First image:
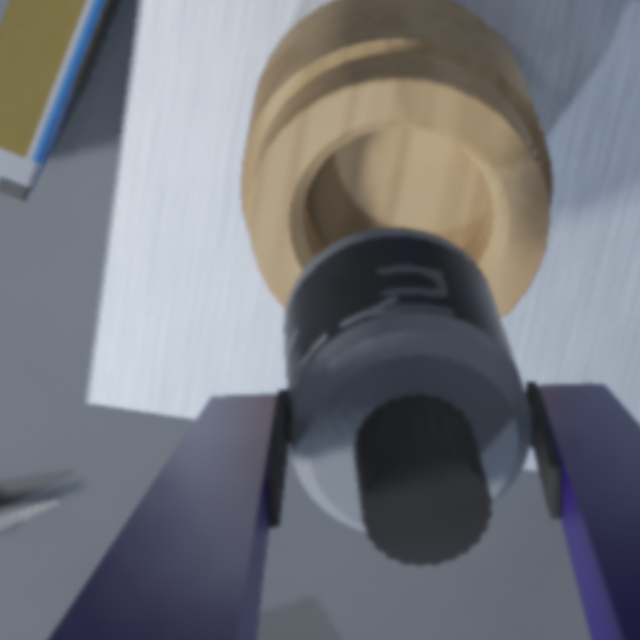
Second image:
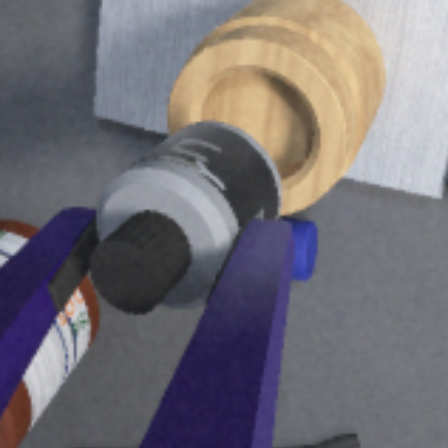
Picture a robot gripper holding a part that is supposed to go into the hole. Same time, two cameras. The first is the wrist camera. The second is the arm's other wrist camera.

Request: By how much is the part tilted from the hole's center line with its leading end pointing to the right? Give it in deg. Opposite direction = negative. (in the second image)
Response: 4.0
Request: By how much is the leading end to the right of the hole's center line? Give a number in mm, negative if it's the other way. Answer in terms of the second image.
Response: 2.4
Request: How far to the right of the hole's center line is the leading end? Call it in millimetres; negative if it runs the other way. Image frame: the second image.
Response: 2.4
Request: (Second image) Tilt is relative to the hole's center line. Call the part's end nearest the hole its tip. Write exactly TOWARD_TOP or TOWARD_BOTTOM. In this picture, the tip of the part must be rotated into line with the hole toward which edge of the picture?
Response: TOWARD_TOP
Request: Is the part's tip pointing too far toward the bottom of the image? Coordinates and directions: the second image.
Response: Yes
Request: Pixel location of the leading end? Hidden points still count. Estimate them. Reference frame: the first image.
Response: [388, 315]
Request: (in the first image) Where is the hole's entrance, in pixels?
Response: [399, 223]
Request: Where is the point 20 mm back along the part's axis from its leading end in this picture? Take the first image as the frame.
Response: [404, 399]
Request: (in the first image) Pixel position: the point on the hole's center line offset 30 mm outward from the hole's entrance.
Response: [406, 315]
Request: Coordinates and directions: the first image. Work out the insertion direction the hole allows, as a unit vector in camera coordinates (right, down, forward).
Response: [-0.01, -0.33, 0.94]
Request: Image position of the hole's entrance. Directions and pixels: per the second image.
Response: [253, 131]
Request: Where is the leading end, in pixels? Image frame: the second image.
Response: [223, 182]
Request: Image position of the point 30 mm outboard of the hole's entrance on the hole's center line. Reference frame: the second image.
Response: [210, 186]
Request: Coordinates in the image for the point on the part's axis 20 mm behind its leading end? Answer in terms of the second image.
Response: [180, 222]
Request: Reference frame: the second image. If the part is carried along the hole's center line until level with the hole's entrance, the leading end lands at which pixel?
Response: [263, 129]
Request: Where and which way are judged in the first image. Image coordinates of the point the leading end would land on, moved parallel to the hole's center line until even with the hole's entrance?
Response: [383, 227]
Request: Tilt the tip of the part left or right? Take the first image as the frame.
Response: Right
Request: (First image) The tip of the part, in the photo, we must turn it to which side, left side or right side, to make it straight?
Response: right
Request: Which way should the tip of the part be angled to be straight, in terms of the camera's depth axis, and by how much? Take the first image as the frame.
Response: Away from the camera, 2.9°
